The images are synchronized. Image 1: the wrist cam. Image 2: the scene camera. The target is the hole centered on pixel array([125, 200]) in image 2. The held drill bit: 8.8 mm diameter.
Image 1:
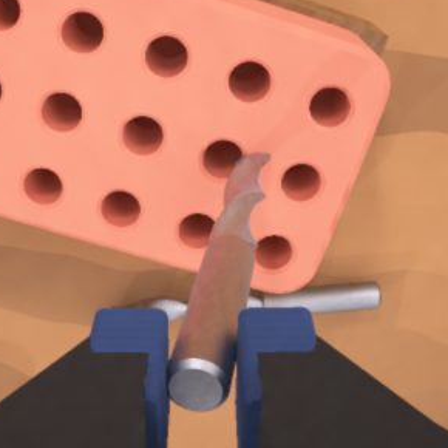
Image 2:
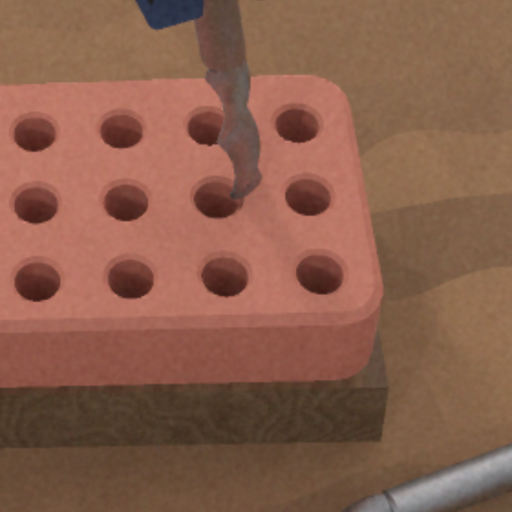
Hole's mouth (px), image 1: [142, 137]
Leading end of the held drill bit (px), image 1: [253, 161]
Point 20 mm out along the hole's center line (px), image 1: [135, 169]
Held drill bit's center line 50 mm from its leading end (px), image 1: [227, 267]
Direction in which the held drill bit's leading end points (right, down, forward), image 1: [0.23, -0.37, 0.90]
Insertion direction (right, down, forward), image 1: [0.08, -0.38, 0.92]
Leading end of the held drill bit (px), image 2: [246, 185]
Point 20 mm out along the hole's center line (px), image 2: [125, 142]
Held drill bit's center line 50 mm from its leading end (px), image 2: [221, 42]
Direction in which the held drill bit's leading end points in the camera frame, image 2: [0.23, 0.64, 0.73]
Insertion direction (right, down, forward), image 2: [0.08, 0.69, 0.72]
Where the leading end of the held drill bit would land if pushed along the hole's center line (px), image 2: [246, 187]
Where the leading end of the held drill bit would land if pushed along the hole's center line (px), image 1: [252, 160]

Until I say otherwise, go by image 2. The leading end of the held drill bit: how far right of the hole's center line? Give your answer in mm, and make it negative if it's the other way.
25.1

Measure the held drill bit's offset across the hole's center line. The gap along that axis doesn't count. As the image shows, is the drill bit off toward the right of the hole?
Yes

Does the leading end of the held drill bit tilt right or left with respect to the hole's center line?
Right

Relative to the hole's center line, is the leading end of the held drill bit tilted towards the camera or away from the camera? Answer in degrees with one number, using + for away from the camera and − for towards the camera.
3

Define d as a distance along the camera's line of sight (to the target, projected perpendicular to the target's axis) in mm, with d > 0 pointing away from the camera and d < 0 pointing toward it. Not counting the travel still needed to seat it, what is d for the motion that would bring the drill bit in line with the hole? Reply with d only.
-4.9

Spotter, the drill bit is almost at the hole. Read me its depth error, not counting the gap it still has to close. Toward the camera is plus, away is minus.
-4.9 mm

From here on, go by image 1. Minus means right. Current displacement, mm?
-25.0 mm

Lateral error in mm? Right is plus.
25.0 mm
